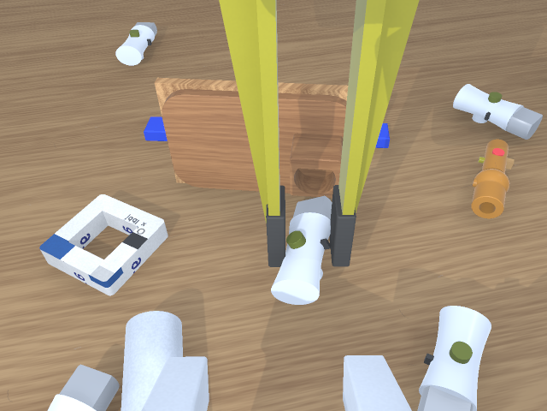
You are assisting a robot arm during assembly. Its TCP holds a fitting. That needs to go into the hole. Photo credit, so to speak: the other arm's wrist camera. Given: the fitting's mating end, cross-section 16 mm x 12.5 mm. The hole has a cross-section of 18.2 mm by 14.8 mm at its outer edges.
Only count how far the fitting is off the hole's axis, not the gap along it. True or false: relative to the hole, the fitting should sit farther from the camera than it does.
False
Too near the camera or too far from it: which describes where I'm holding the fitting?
Too far from it.
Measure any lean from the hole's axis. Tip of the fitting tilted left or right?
Right
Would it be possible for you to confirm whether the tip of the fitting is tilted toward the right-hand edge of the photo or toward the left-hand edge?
It is tilted toward the right-hand edge.
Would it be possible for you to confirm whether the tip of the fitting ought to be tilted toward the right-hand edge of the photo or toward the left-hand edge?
It ought to be tilted toward the left-hand edge.
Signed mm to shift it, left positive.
1 mm
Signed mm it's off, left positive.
-1 mm
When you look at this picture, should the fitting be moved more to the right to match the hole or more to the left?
left
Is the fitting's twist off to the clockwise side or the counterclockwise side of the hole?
counterclockwise
